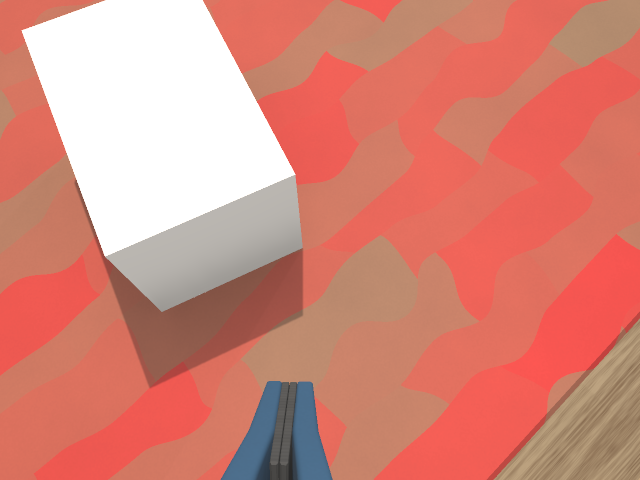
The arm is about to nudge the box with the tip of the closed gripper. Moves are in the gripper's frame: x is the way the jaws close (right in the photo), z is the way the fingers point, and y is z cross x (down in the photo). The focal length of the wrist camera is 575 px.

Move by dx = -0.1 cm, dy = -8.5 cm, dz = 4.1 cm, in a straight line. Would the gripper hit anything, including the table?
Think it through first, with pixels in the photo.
Path of the gripper's tip: [289, 410] to [295, 88]
Height above the table: 4.4 cm to 6.3 cm
After 5.8 cm, a finger hits the box at [271, 184].
Answer: Yes.

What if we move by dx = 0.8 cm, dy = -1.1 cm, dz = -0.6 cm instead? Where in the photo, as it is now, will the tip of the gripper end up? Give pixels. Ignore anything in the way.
[320, 385]

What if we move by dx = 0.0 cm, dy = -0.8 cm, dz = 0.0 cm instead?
[289, 383]

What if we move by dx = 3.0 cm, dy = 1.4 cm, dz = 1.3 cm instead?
[391, 429]
